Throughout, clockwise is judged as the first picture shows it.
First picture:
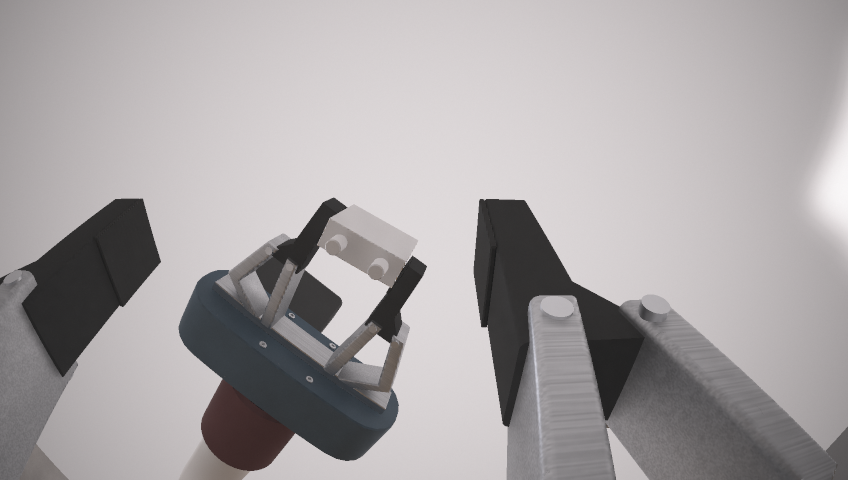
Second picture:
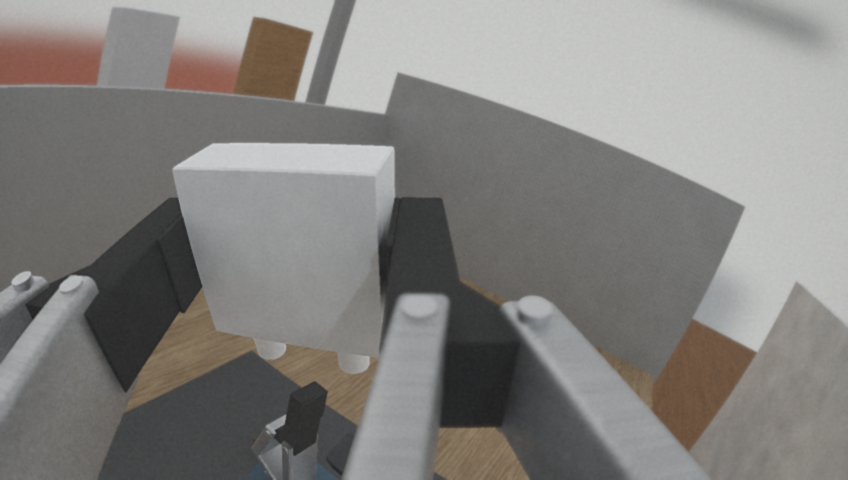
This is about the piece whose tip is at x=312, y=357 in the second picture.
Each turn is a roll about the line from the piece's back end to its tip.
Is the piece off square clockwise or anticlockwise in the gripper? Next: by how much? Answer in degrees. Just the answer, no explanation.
anticlockwise, 7.3°
